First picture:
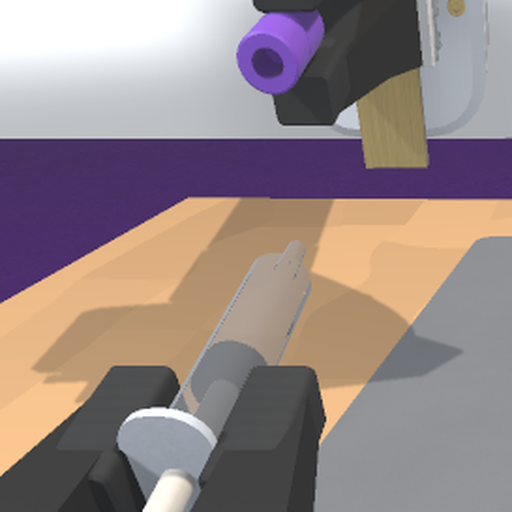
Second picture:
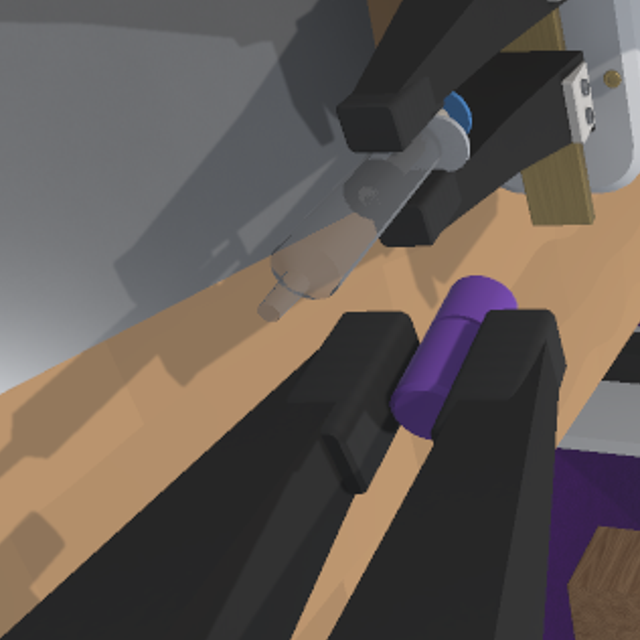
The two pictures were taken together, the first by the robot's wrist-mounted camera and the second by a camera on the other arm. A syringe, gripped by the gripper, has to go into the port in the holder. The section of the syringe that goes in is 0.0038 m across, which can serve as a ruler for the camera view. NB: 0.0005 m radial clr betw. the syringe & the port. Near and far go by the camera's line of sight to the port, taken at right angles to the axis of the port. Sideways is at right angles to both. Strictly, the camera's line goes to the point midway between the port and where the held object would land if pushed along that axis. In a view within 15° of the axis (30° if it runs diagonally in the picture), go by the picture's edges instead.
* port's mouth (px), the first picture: [267, 63]
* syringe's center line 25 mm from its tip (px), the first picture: [260, 321]
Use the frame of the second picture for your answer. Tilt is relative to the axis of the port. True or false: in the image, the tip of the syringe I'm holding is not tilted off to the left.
False
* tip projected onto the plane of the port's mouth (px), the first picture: [297, 247]
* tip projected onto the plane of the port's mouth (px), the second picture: [267, 314]
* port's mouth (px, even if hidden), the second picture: [484, 302]
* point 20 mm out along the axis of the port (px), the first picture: [235, 106]
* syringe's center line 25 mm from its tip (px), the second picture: [340, 230]
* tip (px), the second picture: [268, 313]
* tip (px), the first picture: [297, 247]
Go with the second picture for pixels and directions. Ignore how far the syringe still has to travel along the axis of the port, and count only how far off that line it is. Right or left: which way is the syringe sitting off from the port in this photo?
left
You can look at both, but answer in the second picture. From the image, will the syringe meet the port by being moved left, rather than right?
No
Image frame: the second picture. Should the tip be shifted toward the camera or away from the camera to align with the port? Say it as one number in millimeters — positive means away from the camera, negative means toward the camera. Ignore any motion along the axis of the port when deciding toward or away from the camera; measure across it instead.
-21.6
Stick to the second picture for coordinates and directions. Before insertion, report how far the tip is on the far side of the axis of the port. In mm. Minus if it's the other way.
21.6
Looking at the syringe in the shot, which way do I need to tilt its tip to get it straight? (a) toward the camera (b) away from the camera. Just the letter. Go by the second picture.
b
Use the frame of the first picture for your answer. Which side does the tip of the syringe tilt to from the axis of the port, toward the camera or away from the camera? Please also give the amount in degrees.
toward, 1°
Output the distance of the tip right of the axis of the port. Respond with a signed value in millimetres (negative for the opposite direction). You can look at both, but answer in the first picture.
17.4
